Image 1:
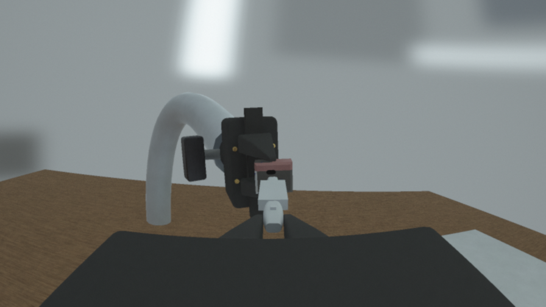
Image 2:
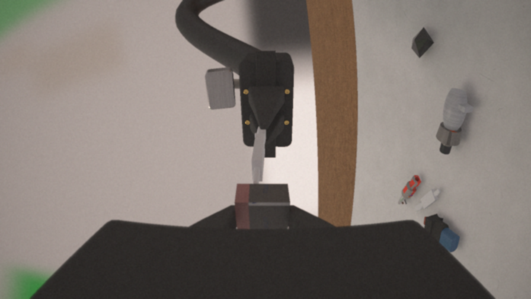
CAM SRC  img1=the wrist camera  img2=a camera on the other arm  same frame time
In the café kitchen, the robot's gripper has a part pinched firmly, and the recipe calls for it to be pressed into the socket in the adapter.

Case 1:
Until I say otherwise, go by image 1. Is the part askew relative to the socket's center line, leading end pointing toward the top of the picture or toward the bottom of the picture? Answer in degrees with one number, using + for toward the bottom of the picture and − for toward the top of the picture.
-3.1
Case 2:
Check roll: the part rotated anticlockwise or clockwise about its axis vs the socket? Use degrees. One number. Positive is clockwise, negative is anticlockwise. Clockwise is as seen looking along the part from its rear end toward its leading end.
+1.3
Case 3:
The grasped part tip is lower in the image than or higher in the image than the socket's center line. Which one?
lower
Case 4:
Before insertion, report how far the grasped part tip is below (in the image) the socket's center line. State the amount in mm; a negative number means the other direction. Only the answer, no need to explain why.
+1.1
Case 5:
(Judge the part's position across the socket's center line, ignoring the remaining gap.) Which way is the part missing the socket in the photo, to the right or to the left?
It's missing it to the right.
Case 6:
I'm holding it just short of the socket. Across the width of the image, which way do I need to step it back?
To the left.
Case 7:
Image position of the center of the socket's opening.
(271, 172)
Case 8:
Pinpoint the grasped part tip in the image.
(272, 178)
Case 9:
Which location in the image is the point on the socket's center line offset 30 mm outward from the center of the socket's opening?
(271, 182)
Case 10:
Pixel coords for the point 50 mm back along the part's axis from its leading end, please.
(273, 206)
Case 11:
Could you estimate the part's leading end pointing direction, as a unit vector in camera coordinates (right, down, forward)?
[0.01, -0.20, 0.98]
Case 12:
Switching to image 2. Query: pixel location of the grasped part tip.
(255, 184)
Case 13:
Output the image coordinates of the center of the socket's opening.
(252, 200)
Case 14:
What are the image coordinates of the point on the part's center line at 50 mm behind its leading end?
(260, 142)
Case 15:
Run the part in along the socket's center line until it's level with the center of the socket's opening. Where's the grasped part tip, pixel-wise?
(254, 202)
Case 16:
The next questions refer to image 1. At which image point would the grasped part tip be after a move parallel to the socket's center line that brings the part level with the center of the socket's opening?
(272, 173)
